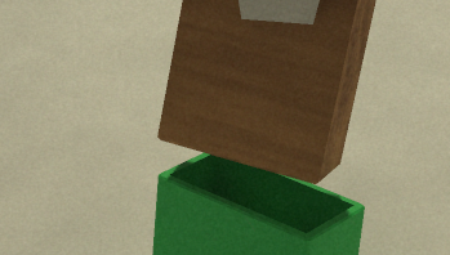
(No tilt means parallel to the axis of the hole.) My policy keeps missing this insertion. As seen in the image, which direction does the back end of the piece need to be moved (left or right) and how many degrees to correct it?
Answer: Left, 5 degrees
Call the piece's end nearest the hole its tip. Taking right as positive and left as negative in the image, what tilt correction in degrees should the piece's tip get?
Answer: 5°
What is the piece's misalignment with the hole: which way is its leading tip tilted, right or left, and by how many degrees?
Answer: Left, 5 degrees
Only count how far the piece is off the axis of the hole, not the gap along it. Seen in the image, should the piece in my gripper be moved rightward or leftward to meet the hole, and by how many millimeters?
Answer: Rightward, 3.1 mm
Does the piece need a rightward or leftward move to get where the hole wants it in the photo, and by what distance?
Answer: Rightward, 3.1 mm
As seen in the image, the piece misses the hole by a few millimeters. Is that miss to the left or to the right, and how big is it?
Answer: To the left, 3.1 mm
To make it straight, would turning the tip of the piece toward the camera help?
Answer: No
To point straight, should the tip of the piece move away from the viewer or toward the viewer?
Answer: away
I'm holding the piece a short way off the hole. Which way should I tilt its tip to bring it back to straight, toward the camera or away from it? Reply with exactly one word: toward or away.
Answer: away
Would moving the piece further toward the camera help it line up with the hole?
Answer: Yes
